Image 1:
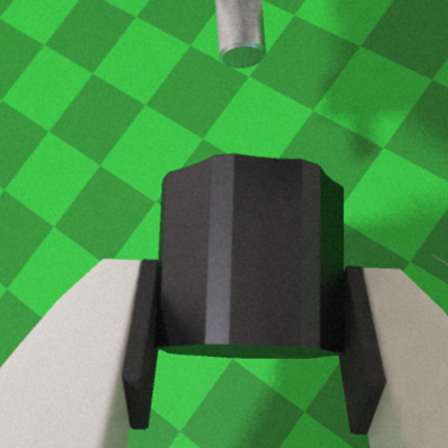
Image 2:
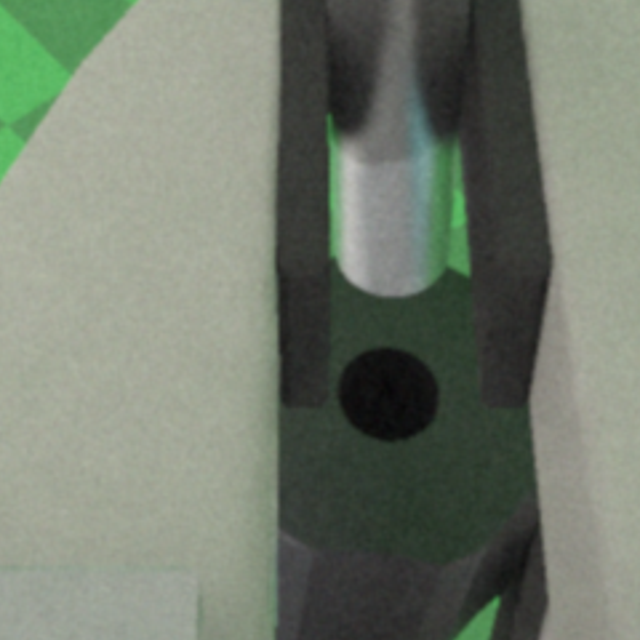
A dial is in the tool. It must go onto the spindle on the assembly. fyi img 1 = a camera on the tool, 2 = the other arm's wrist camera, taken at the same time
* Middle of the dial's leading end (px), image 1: (252, 188)
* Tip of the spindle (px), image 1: (242, 57)
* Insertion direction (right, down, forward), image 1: [-0.07, -0.99, 0.13]
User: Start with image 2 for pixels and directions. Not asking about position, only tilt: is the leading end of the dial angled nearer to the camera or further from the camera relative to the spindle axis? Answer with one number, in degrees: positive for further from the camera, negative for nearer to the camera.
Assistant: 1.3
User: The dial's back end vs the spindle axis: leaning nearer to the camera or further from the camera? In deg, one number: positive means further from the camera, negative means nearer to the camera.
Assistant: -1.3
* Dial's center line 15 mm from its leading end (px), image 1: (249, 297)
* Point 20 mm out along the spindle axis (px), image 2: (389, 401)
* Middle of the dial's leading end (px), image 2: (388, 393)
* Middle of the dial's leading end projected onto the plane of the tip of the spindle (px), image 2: (391, 247)
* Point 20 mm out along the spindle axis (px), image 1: (253, 196)
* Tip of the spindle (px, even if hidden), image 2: (392, 248)
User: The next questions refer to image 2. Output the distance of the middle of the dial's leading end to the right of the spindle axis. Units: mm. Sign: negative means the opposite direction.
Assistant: 0
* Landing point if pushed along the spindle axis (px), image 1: (242, 57)
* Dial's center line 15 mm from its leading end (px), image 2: (366, 485)
